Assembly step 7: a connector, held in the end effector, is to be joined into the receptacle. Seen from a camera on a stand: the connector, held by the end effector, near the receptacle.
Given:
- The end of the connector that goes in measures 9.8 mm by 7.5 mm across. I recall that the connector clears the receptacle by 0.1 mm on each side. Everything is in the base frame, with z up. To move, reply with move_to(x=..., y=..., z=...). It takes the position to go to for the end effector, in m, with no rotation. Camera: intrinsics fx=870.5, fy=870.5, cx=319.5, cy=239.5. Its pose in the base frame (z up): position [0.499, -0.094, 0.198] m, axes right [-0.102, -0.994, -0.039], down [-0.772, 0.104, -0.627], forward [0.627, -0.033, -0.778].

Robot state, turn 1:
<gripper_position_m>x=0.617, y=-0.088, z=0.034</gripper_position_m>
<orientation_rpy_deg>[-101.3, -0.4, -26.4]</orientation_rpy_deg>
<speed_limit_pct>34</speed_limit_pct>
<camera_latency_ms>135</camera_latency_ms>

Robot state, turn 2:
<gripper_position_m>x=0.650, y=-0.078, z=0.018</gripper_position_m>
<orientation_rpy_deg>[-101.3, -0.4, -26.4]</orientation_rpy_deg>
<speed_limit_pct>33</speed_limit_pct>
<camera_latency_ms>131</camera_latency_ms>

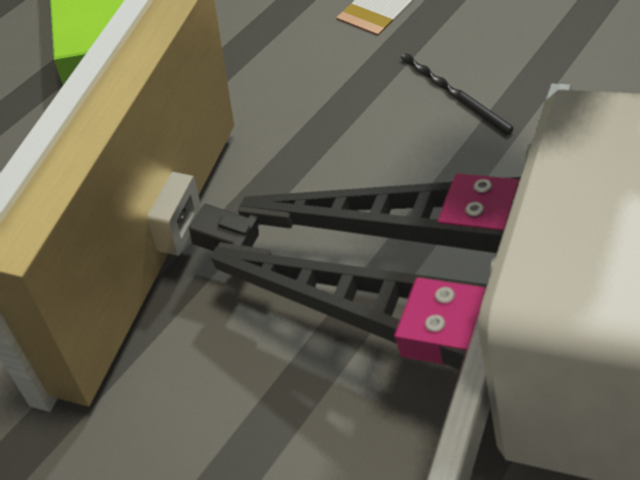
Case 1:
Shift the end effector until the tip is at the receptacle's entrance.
move_to(x=0.652, y=-0.075, z=0.019)
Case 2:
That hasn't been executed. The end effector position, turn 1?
x=0.617, y=-0.088, z=0.034
